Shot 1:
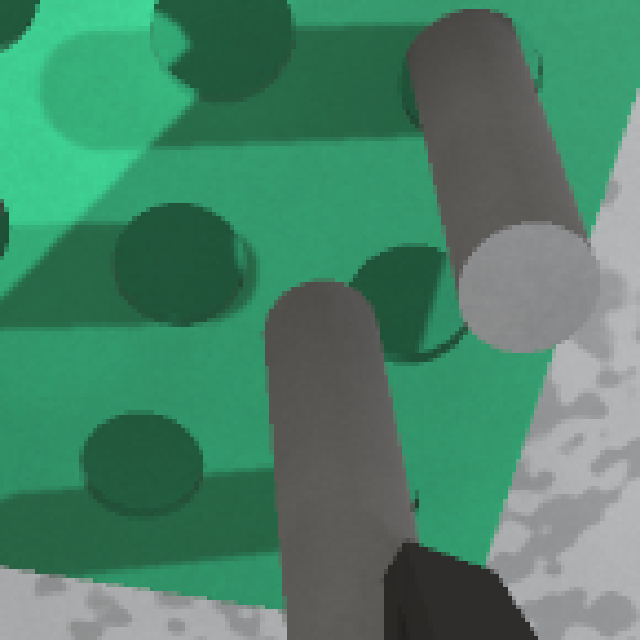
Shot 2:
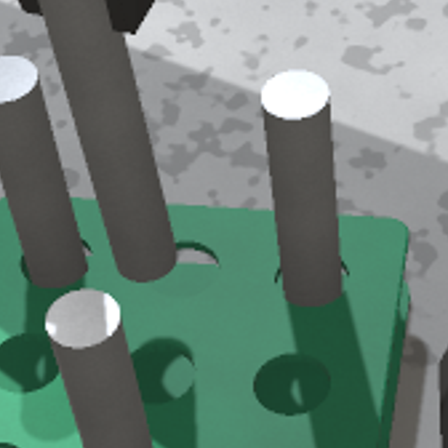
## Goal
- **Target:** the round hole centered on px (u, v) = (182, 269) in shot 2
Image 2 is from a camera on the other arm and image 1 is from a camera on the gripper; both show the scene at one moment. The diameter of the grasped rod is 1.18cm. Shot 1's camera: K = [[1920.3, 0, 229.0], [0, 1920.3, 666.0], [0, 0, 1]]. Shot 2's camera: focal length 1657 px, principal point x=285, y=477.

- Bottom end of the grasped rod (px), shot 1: x=320, y=333
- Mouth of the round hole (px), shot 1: x=410, y=305
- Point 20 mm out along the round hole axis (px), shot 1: x=424, y=394
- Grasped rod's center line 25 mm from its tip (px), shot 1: x=336, y=450
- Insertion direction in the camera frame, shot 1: [0.00, -0.60, 0.80]
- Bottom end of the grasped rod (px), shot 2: x=146, y=258
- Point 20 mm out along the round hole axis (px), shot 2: x=169, y=199
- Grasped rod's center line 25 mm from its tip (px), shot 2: x=120, y=162
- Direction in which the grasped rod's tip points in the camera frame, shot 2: [0.11, 0.57, 0.82]
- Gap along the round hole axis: 0.016 m
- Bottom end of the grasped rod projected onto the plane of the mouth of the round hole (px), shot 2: x=158, y=312
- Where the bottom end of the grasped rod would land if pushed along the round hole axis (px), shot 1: x=315, y=266
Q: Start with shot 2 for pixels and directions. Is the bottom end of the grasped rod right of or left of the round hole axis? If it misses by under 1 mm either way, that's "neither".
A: Left
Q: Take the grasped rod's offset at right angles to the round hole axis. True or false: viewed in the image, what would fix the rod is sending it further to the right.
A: True
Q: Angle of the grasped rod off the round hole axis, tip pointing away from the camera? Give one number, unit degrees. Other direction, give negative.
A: -1
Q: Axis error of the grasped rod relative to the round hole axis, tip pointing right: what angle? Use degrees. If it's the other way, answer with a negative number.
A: 2
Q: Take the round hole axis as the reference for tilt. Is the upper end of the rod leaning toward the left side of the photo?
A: Yes
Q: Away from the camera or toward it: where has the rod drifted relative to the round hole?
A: Toward it
